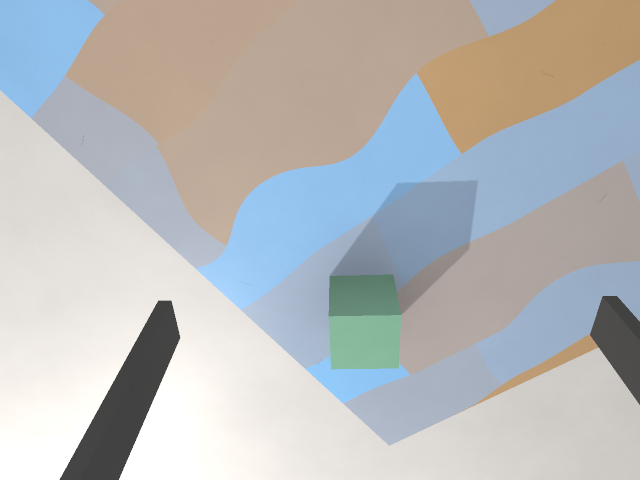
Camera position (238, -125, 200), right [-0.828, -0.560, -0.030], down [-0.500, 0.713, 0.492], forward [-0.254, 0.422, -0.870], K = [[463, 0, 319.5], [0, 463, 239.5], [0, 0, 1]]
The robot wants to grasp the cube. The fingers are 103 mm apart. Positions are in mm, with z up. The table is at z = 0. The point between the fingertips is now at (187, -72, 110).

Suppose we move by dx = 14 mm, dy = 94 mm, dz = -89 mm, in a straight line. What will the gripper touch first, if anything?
The cube
